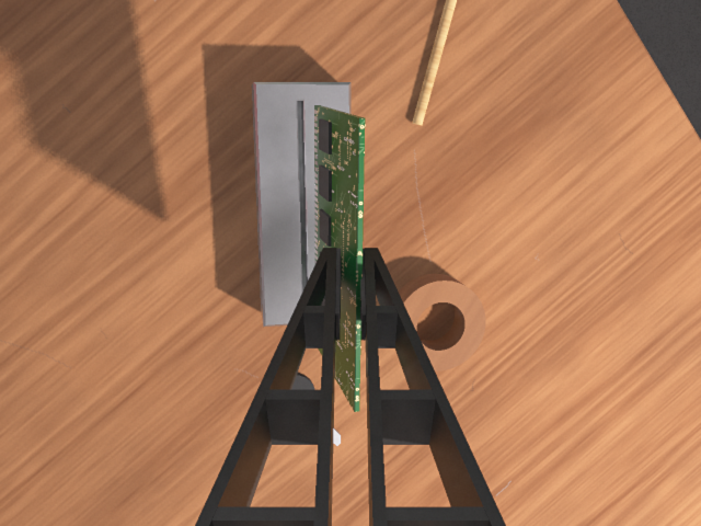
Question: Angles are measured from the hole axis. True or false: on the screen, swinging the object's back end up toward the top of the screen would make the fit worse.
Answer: False
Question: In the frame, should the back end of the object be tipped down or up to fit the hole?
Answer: up
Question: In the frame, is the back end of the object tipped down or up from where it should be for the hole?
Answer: down
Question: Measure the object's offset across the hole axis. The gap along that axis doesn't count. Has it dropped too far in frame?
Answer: Yes
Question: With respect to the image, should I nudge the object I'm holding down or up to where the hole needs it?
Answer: up
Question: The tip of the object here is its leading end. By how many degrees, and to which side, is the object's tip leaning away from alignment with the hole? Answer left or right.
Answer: 6 degrees, left
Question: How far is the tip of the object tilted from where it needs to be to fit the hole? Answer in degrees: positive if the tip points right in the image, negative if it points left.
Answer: -6°
